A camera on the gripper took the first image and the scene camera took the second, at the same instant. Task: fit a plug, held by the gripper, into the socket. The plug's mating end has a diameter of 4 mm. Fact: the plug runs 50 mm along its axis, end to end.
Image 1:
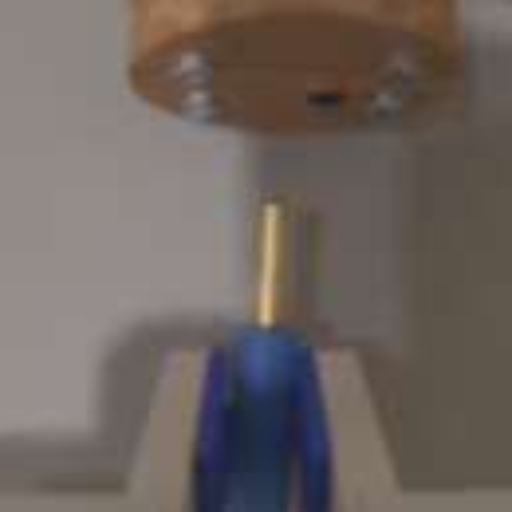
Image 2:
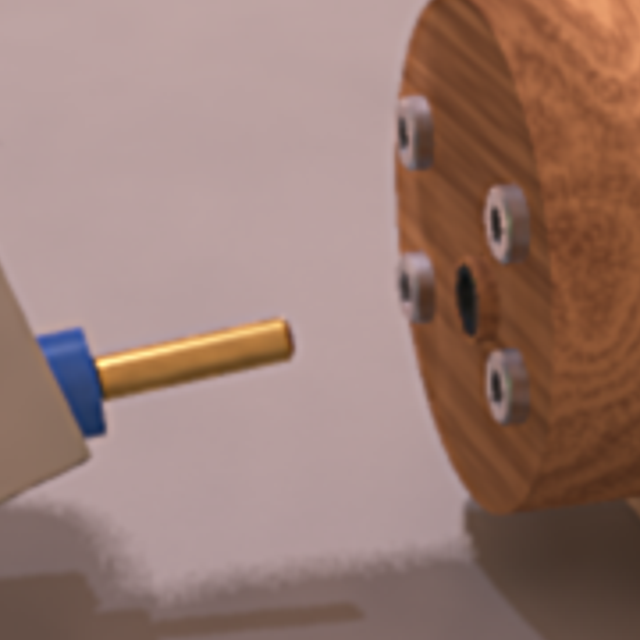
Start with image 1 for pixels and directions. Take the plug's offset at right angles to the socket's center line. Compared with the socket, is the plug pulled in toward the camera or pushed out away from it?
Pushed out
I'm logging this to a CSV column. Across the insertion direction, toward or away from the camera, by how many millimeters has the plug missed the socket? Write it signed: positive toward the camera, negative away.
-4.2
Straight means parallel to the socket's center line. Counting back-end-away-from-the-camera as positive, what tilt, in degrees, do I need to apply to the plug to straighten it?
-7.3 degrees
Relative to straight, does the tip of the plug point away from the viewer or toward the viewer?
toward
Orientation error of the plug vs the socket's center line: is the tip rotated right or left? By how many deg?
right, 3.8 degrees
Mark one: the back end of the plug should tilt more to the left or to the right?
right
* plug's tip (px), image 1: (273, 201)
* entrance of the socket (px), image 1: (327, 98)
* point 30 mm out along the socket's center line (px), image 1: (332, 310)
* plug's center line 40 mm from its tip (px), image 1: (259, 479)
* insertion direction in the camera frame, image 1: [-0.01, -1.00, 0.00]
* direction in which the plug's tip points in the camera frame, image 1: [0.05, -0.99, -0.13]
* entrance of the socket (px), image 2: (467, 300)
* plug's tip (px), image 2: (291, 338)
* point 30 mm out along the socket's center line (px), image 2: (132, 337)
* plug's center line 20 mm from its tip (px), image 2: (70, 385)
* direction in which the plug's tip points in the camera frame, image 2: [0.96, -0.24, 0.17]
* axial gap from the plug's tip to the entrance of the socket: 1.40 cm
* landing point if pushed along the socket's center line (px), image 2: (441, 321)
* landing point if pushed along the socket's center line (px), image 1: (271, 108)
